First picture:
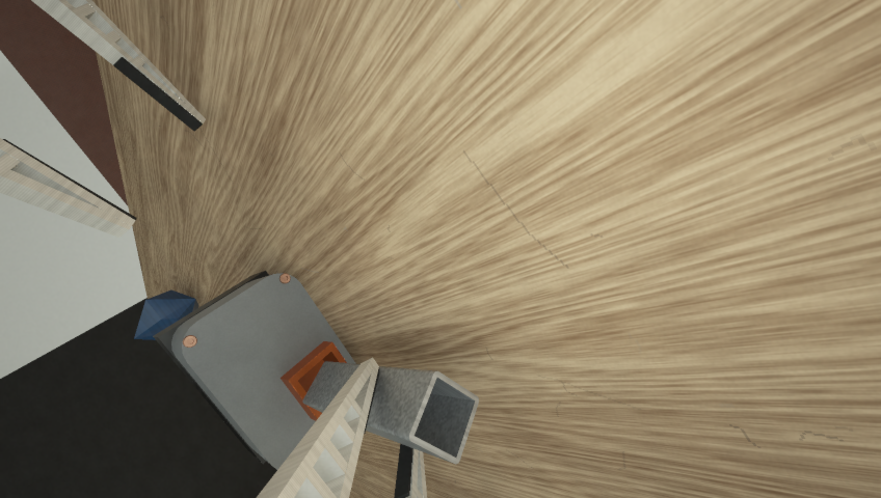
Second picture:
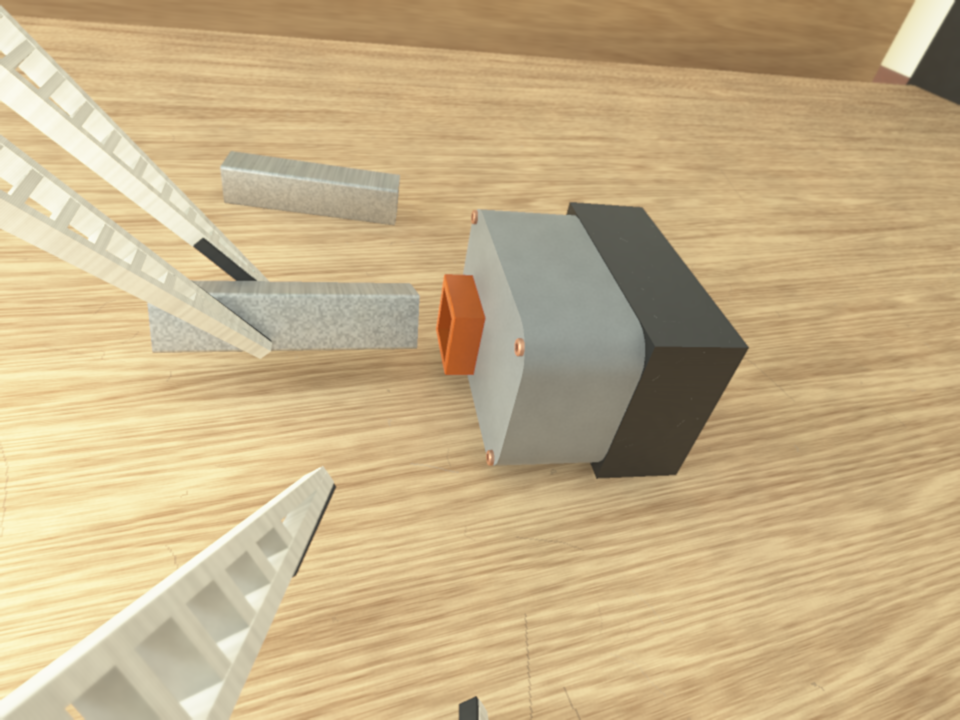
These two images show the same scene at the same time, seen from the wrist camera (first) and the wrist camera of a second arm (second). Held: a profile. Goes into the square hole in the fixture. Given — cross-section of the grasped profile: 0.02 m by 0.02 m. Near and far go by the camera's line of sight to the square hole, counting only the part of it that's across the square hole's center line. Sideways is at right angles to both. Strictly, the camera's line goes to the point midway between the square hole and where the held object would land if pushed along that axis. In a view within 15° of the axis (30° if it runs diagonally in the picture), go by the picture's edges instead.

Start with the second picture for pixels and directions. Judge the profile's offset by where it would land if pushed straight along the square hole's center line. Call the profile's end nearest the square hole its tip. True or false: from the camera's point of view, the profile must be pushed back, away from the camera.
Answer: True
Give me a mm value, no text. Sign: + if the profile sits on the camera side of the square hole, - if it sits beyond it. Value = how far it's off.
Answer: 2
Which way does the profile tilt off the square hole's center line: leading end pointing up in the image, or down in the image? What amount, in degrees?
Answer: up, 1 degree
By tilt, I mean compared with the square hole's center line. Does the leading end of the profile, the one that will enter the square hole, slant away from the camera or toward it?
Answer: away
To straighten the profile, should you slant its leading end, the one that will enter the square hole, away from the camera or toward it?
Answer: toward
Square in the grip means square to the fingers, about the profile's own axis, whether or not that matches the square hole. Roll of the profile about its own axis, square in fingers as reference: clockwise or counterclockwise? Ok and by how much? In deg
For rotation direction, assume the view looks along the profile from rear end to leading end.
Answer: counterclockwise, 22 degrees
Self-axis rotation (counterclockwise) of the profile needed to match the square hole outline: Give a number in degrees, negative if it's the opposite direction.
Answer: -22
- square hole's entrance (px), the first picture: [326, 381]
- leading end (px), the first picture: [331, 390]
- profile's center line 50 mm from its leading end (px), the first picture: [386, 403]
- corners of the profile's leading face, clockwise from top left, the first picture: [325, 360], [359, 379], [338, 420], [301, 402]
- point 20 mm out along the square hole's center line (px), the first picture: [345, 386]
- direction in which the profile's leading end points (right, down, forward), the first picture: [-0.61, 0.19, 0.77]
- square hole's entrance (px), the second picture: [444, 324]
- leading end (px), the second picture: [413, 315]
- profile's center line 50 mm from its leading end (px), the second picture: [268, 315]
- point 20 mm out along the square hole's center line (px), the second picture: [390, 323]
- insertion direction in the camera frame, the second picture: [0.97, 0.01, 0.24]
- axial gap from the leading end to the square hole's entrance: 1.2 cm
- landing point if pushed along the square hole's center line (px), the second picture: [445, 316]
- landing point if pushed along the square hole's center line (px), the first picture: [321, 387]
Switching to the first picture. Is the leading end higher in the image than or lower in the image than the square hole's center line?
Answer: lower
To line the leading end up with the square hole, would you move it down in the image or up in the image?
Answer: up
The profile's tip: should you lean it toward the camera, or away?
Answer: toward
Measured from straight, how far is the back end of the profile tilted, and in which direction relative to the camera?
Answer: 3°, toward the camera
